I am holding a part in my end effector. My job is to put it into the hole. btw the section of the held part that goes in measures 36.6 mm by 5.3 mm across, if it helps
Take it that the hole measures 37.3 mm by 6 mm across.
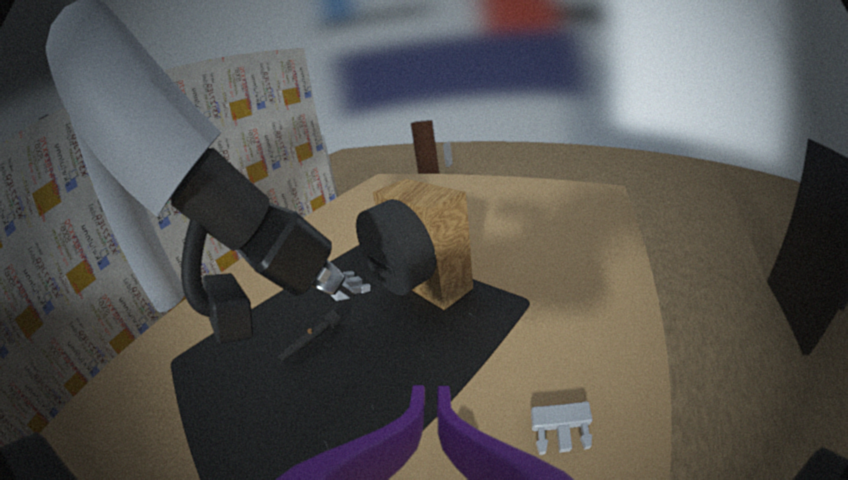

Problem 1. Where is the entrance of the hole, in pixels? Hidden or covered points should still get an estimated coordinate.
(379, 264)
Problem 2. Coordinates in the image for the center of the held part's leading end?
(360, 280)
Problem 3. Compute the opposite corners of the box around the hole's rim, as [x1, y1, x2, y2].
[368, 255, 392, 275]
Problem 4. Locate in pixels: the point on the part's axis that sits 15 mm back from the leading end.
(345, 283)
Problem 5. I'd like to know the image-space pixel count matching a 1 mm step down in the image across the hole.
1.1
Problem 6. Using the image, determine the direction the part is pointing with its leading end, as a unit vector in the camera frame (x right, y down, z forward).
[0.74, -0.07, 0.67]
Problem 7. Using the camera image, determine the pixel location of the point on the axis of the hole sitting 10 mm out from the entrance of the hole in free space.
(370, 269)
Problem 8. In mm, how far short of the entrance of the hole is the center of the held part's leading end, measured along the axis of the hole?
22.5 mm
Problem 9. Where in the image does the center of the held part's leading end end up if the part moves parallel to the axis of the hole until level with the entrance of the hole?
(380, 269)
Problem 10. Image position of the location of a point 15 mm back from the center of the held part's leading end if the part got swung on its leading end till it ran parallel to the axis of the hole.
(346, 288)
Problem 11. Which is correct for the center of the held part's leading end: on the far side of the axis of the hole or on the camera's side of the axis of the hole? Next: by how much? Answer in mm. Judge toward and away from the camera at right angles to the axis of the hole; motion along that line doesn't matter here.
Unclear from this view: somewhere between 4.0 mm to the camera's side and 7.0 mm to the far side. A closer look or another angle would help.
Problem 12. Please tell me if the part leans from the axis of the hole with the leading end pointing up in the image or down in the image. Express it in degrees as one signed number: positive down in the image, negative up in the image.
17
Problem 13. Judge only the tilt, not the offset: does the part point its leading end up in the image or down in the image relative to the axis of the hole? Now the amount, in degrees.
Down, 17°
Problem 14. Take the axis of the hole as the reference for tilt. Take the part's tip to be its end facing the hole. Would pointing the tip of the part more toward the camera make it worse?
No
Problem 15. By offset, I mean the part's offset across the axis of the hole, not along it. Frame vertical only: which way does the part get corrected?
Toward the top
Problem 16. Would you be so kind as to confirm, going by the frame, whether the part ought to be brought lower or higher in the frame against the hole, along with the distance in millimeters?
Higher, 4.0 mm
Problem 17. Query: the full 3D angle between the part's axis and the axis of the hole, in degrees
21°
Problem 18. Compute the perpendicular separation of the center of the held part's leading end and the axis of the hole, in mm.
4.9 mm
